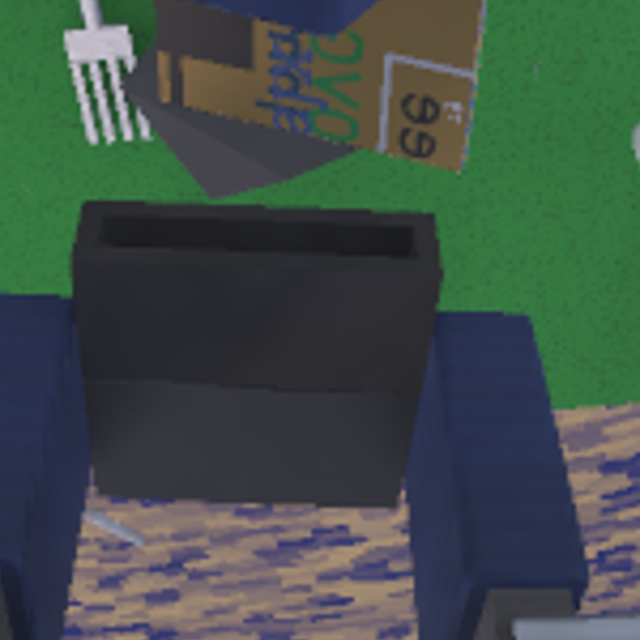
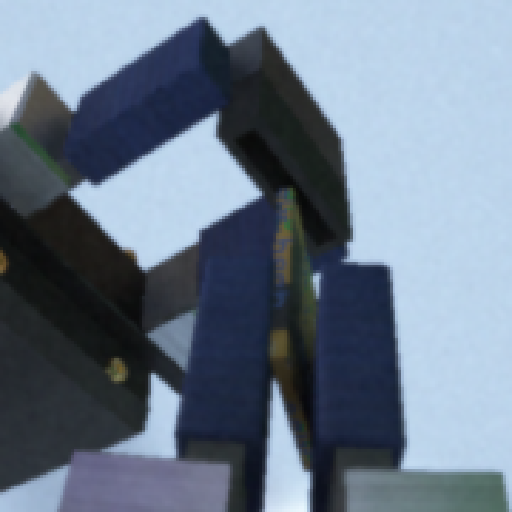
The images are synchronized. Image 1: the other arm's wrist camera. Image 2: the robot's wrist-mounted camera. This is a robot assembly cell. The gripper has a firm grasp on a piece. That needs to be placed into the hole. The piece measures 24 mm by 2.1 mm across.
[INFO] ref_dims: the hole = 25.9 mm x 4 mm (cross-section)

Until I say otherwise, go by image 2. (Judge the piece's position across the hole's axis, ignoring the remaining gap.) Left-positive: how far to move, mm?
1.7 mm

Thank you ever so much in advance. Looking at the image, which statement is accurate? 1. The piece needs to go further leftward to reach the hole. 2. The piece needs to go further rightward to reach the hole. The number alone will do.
1

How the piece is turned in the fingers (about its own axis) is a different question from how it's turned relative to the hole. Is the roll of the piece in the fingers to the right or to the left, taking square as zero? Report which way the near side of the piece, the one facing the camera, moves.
left

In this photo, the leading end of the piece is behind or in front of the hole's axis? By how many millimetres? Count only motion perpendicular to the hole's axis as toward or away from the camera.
3.2 mm behind

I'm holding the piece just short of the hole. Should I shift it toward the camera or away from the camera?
I should shift it toward the camera.

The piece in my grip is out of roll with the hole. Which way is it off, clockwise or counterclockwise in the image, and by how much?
Clockwise, by 21°.
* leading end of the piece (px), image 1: (309, 128)
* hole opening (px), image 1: (257, 235)
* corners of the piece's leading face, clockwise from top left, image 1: (172, 89), (467, 158), (460, 174), (160, 102)
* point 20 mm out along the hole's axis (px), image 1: (265, 20)
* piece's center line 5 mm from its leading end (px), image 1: (311, 73)
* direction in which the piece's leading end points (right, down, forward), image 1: [0.03, 0.74, 0.68]
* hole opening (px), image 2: (288, 190)
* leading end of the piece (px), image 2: (299, 250)
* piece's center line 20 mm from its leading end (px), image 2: (297, 348)
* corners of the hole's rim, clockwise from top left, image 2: (232, 139), (254, 127), (338, 237), (317, 247)
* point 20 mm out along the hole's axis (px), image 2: (288, 277)
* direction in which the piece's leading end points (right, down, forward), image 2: [0.05, -0.64, 0.77]
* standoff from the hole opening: 10.9 mm
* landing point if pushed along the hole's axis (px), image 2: (298, 206)
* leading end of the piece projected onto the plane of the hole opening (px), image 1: (302, 238)

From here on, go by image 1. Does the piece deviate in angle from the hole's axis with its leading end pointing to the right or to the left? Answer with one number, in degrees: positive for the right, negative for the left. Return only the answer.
2

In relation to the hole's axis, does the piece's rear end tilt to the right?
no
